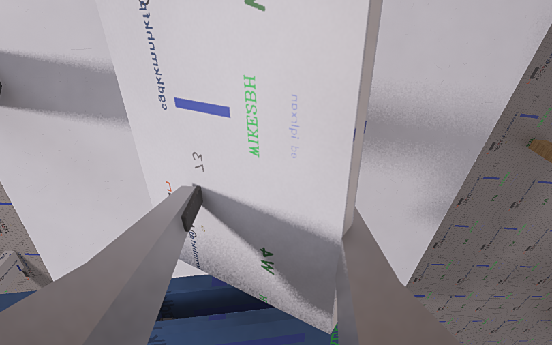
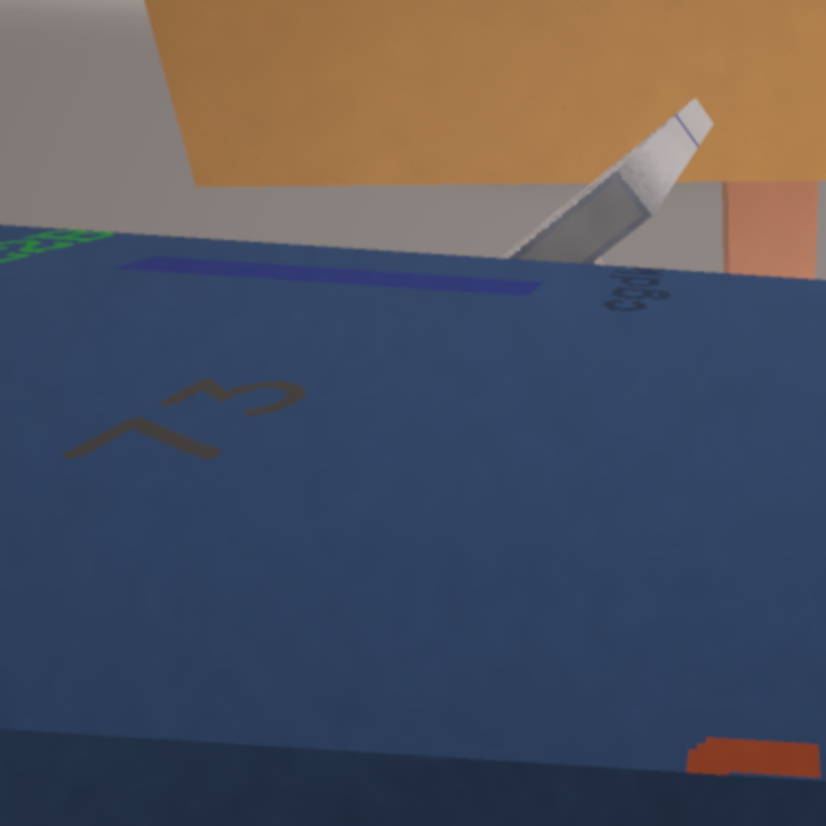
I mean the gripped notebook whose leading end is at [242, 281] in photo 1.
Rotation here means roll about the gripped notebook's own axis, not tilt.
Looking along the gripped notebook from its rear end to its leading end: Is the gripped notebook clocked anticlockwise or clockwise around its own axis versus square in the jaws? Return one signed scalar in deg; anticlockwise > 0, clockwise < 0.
-28
